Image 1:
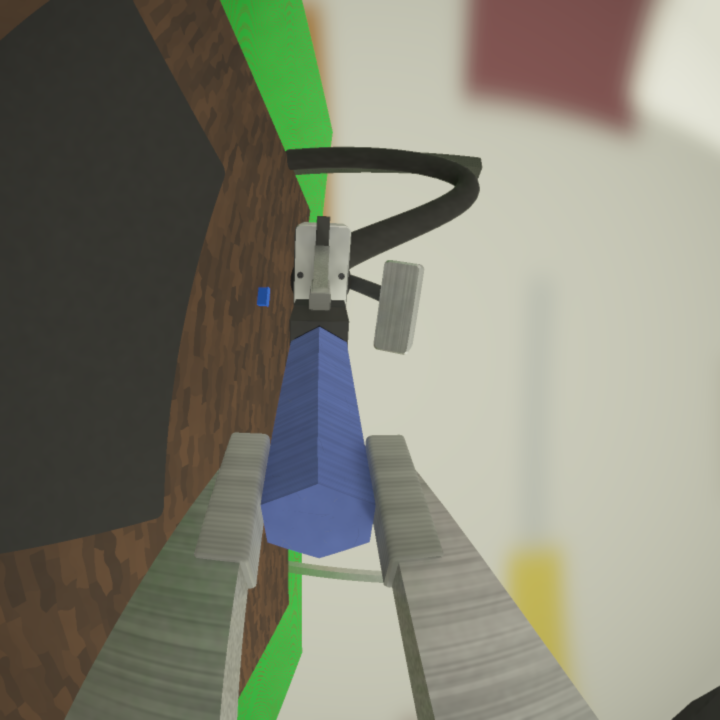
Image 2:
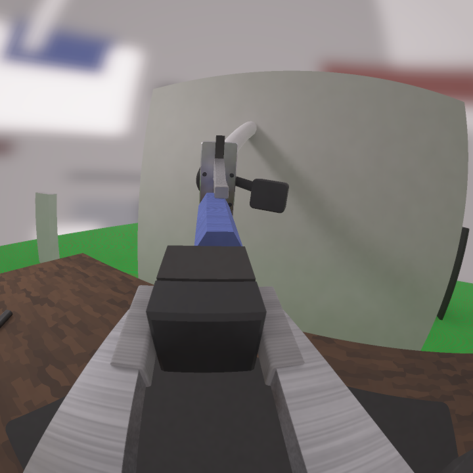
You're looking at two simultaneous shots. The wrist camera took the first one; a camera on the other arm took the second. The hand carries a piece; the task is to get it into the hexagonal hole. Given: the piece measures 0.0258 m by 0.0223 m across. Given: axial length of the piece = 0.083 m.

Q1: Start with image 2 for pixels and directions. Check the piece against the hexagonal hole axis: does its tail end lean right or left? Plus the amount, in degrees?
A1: Left, 1 deg

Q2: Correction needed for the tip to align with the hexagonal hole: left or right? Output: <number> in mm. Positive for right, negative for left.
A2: -6.6

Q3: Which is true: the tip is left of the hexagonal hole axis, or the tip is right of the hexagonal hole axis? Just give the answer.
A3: Right
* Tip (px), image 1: (318, 356)
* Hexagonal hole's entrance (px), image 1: (318, 351)
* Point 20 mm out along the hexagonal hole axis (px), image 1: (318, 370)
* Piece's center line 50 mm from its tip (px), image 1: (317, 431)
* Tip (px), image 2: (219, 252)
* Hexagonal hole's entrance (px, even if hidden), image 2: (206, 274)
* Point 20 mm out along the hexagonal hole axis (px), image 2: (206, 252)
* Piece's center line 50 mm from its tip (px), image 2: (215, 218)
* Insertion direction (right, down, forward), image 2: [0.11, 0.39, -0.91]
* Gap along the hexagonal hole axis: 20.2 mm
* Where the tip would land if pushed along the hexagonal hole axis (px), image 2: (221, 274)
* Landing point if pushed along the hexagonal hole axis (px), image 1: (319, 338)

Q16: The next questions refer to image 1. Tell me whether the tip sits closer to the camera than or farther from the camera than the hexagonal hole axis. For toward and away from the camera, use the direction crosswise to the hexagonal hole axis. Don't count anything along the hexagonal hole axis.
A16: Closer

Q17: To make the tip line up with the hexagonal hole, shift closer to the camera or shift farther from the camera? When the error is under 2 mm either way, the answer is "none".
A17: Farther
